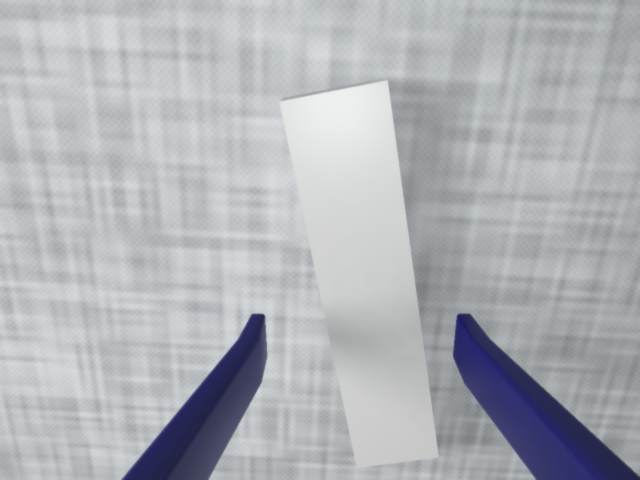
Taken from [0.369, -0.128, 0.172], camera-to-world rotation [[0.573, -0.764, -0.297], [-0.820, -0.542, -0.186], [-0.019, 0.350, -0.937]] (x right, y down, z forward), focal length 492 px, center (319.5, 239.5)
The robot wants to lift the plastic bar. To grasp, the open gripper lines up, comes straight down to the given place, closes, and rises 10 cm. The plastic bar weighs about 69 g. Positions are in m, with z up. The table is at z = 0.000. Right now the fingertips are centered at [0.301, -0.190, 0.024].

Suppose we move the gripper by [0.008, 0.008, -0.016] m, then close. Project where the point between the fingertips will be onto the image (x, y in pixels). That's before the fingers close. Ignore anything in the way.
[354, 286]

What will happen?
It's held firmly, and lifts cleanly.
